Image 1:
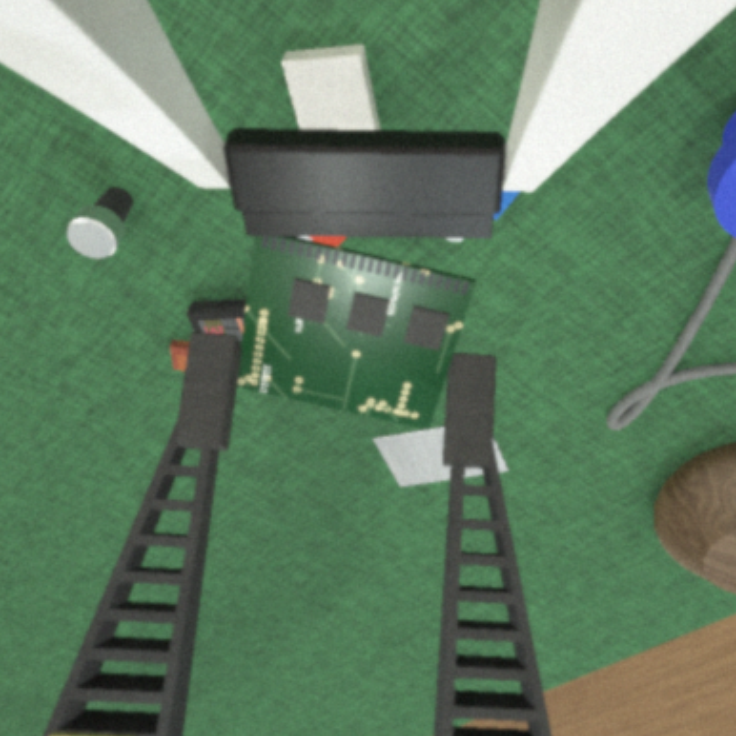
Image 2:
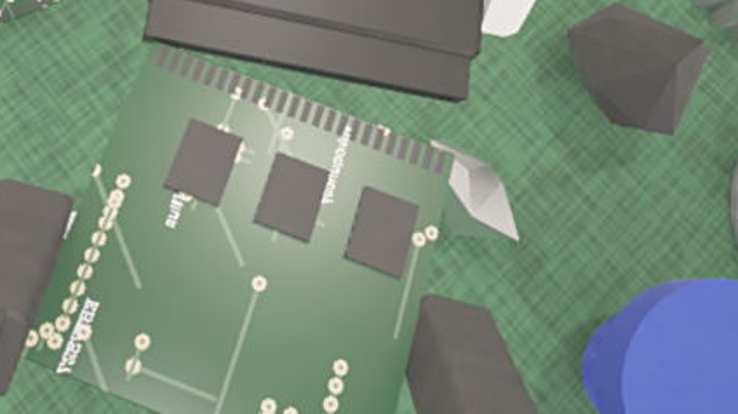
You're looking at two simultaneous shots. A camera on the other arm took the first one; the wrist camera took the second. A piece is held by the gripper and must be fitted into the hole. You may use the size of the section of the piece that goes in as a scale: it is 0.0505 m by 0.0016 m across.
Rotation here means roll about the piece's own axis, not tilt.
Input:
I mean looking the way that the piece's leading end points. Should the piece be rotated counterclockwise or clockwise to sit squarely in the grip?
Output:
Clockwise
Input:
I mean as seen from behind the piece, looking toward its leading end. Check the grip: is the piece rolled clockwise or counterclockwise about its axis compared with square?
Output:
Counterclockwise
